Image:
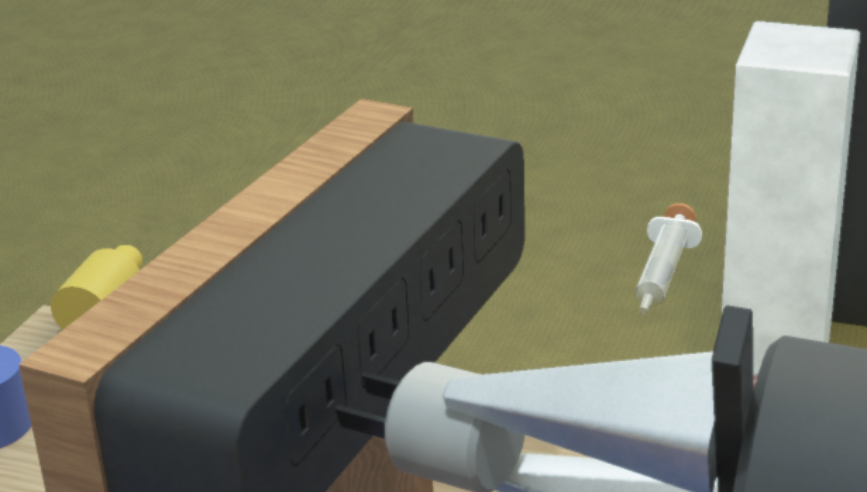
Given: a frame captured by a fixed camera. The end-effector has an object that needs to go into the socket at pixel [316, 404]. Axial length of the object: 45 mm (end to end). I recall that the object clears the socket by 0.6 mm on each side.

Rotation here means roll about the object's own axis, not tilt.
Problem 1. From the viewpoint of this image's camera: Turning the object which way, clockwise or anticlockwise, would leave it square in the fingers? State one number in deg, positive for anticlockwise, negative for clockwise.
13
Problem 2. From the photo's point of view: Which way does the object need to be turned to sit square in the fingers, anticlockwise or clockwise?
Anticlockwise
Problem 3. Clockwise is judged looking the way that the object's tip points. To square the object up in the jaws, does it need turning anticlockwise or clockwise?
Anticlockwise
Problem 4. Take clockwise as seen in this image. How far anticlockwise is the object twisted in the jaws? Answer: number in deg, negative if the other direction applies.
-13
